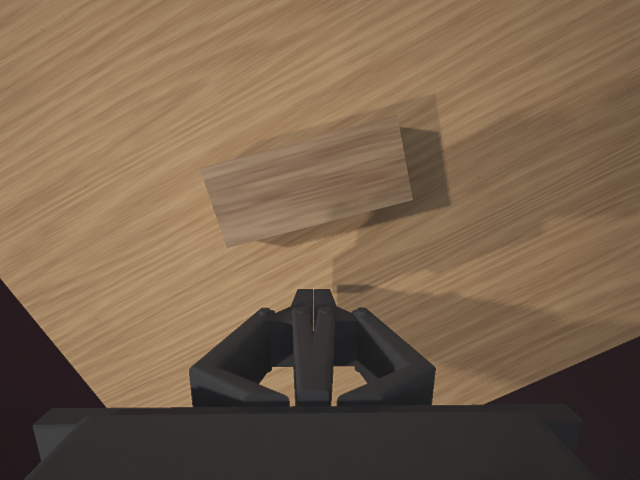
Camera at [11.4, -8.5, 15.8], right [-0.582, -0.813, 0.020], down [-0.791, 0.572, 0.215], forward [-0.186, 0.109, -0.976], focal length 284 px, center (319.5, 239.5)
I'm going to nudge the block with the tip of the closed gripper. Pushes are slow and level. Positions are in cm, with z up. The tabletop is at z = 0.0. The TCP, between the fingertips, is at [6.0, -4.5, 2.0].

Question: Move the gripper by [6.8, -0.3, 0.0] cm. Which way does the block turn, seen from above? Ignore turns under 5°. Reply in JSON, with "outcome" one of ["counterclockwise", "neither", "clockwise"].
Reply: {"outcome": "clockwise"}

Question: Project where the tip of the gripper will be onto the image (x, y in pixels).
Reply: [236, 199]

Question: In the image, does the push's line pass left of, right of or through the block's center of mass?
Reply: Left of it

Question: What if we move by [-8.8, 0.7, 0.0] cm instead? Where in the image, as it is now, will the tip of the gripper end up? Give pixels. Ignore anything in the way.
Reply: [392, 425]

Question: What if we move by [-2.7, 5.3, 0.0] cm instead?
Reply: [266, 394]

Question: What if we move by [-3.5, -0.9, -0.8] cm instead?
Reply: [361, 338]

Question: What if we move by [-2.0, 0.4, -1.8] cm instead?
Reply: [328, 322]

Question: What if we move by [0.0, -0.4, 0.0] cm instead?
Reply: [319, 303]
